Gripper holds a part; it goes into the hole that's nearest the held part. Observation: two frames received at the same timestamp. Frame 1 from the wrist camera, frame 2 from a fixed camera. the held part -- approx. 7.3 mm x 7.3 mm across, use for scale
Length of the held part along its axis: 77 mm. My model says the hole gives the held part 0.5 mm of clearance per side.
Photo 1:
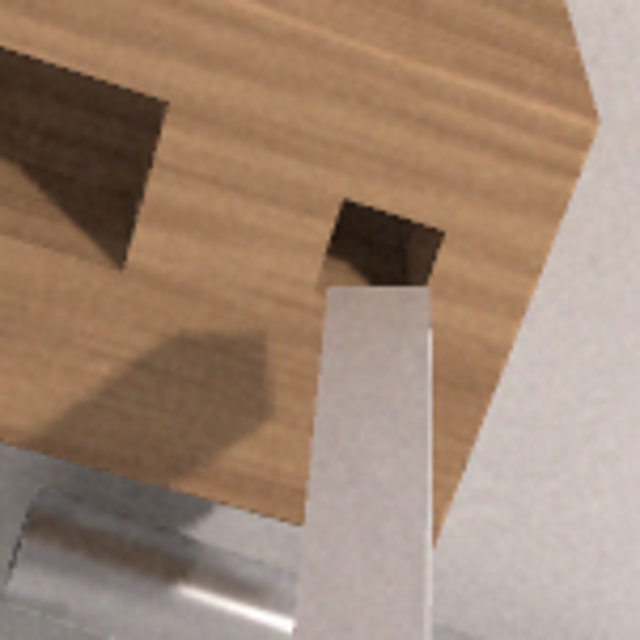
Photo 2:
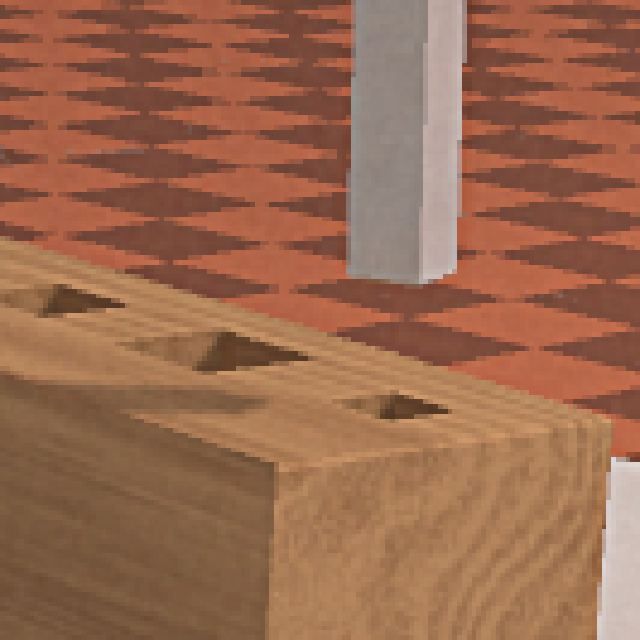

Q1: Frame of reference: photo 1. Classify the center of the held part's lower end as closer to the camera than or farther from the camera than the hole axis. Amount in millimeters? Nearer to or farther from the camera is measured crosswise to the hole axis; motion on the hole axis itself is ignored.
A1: Farther, 0.1 mm
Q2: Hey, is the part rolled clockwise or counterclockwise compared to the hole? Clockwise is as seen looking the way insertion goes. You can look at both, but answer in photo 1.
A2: Counterclockwise
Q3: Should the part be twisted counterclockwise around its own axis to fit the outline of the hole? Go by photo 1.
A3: No
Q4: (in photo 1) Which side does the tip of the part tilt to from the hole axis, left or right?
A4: Right
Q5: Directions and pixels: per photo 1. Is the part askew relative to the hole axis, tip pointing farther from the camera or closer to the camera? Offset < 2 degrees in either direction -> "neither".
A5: neither
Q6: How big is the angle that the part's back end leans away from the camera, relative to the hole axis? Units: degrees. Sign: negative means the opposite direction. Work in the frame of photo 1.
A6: 0.9
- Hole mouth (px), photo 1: (378, 263)
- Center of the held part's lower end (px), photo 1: (381, 330)
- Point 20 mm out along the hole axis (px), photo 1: (383, 376)
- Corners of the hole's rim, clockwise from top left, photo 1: (343, 198), (446, 231), (412, 325), (311, 294)
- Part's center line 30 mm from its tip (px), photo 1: (370, 542)
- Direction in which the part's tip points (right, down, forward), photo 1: [-0.04, -0.62, 0.79]
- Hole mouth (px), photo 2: (393, 406)
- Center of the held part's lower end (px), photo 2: (402, 276)
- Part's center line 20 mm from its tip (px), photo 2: (408, 59)
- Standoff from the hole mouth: 12.2 mm
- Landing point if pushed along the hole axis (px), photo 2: (392, 406)
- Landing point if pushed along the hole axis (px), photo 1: (378, 264)
